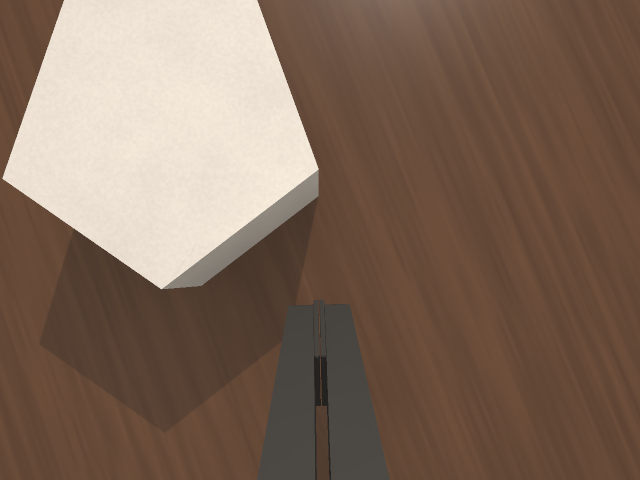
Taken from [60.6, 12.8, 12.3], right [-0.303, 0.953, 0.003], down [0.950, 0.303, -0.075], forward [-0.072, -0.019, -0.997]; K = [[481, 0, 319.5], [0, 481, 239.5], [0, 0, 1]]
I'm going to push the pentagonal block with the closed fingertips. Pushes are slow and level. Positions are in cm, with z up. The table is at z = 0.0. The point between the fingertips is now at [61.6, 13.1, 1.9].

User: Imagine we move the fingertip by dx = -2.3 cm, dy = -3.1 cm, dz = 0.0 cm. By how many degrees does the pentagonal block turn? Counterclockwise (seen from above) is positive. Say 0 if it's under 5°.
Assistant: 0

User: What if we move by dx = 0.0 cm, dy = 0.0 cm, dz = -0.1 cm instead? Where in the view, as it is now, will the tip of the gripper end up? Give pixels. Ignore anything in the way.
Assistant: [319, 325]

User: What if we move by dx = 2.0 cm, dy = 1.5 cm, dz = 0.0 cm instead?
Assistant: [359, 438]
